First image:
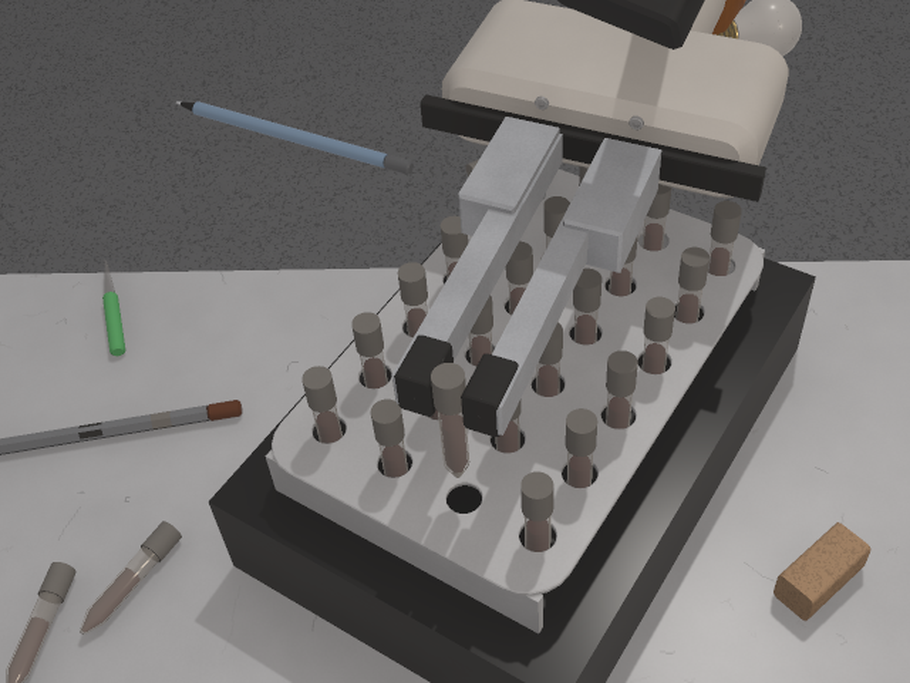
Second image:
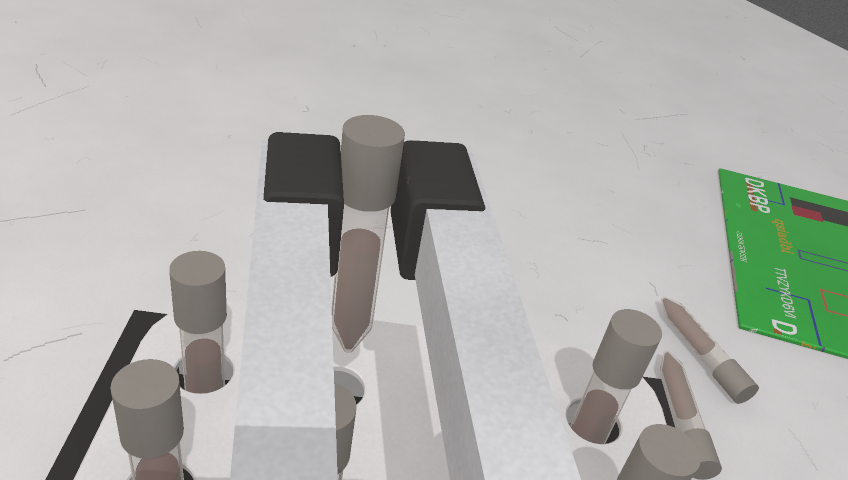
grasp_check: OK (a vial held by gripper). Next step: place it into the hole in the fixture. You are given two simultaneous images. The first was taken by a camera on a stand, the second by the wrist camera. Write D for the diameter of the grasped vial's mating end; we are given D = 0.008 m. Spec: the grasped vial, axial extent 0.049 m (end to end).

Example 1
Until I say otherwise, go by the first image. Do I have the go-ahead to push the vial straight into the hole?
Yes. It's lined up and straight, so push it straight in.
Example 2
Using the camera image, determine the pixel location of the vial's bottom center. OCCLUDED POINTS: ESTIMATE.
(457, 475)
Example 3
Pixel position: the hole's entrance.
(464, 497)
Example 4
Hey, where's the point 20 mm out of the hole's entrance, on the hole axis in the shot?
(460, 461)
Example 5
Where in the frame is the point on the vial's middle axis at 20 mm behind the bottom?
(454, 437)
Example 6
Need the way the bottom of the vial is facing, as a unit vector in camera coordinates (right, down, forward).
[0.06, 0.66, 0.75]
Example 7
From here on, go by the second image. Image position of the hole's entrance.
(336, 387)
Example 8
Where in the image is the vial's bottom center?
(348, 349)
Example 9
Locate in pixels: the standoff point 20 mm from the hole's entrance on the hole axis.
(344, 317)
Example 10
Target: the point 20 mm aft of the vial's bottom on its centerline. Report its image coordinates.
(357, 272)
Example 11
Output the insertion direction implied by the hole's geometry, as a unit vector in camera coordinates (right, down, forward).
[-0.14, 0.78, 0.61]
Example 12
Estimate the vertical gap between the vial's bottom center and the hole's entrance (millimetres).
12 mm
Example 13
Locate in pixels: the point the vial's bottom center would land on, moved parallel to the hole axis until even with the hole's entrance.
(344, 387)
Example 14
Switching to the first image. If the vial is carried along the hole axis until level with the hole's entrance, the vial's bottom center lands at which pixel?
(460, 495)
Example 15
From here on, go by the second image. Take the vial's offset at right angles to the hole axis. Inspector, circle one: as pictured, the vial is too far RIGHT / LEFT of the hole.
Right
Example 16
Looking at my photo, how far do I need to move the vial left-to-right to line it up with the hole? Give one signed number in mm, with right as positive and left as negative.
-1 mm
